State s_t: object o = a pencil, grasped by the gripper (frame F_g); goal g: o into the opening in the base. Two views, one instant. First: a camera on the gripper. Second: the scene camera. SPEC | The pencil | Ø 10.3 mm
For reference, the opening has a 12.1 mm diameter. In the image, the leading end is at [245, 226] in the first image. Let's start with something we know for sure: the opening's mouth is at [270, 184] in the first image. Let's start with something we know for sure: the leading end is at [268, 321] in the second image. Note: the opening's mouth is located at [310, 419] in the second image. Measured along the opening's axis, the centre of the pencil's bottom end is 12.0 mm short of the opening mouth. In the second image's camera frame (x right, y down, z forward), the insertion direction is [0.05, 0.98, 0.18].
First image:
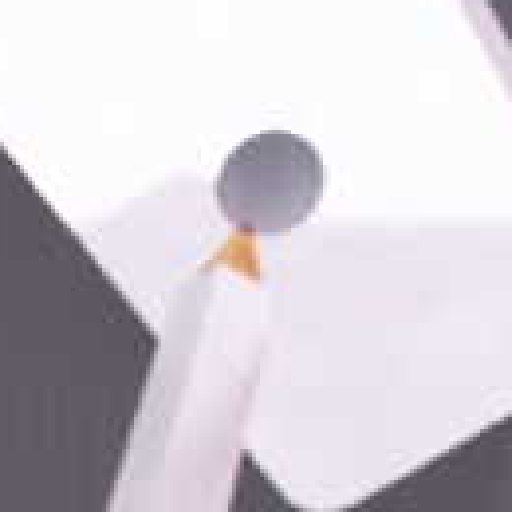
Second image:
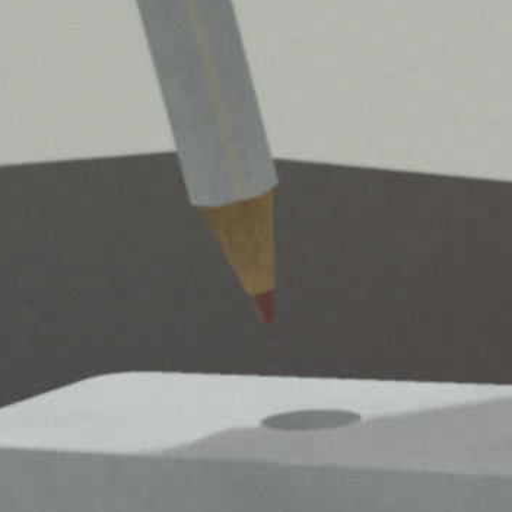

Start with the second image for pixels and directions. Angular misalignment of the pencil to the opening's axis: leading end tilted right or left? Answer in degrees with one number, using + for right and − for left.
+11
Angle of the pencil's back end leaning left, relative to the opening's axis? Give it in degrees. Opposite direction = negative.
+11
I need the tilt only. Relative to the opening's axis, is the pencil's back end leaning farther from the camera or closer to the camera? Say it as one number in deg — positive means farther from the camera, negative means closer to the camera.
-6
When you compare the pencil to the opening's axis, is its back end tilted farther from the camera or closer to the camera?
Closer
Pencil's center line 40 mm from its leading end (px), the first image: [181, 466]
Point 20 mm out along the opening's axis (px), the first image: [287, 285]
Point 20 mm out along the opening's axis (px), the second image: [301, 252]
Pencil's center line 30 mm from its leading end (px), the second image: [203, 73]
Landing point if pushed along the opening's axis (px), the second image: [275, 421]
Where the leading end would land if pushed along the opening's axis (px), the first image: [237, 167]
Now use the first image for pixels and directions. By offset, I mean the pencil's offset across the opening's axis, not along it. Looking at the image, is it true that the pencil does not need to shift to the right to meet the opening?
No
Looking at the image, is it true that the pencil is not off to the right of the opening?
Yes
